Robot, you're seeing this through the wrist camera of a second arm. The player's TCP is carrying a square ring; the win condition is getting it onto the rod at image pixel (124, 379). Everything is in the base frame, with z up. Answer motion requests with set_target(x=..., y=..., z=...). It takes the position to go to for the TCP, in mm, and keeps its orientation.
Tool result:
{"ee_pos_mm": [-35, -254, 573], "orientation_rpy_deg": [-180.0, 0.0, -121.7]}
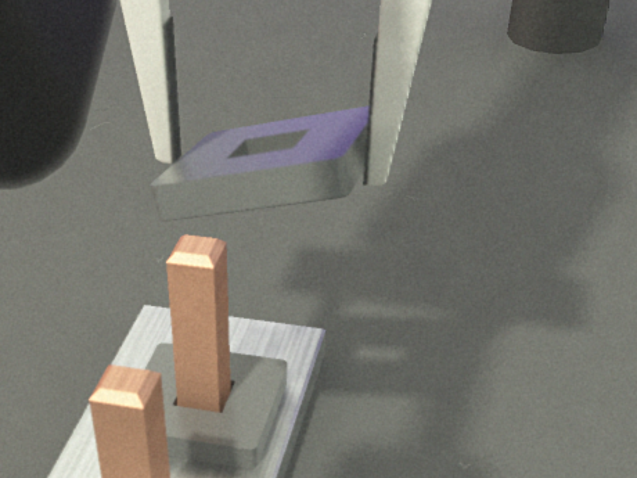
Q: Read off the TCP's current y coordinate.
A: -254 mm
